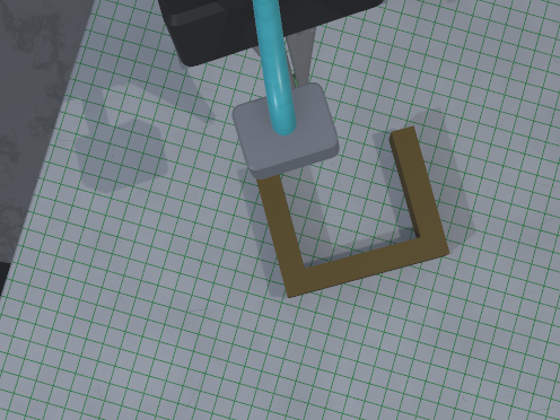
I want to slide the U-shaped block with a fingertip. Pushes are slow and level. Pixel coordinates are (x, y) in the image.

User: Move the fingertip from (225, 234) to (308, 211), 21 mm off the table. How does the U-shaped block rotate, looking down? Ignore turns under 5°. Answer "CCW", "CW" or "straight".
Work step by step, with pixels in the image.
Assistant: In the image, it goes mostly right.
The center of mass is at (355, 229).
The push's line passes above the center of mass.
Pushing right, above the center of mass, turns it clockwise.
Answer: CW
